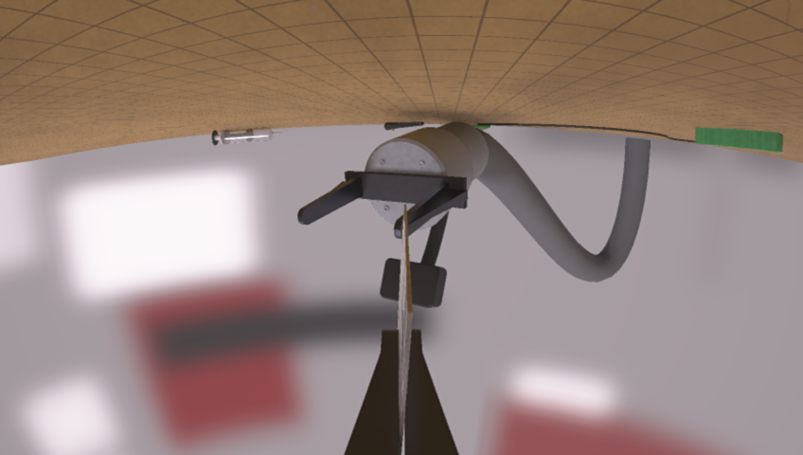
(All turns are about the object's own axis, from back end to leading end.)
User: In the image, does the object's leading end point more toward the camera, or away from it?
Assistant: away
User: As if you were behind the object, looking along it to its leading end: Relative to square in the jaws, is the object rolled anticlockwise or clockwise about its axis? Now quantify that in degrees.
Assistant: clockwise, 3 degrees
